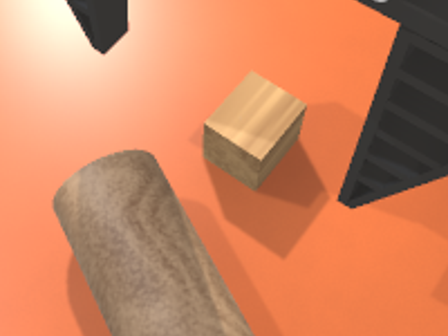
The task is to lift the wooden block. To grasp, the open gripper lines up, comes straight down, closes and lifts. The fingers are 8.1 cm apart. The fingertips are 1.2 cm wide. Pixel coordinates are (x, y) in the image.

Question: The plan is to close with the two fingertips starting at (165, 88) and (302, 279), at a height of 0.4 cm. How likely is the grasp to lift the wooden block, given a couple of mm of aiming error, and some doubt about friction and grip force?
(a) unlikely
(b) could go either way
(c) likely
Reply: b
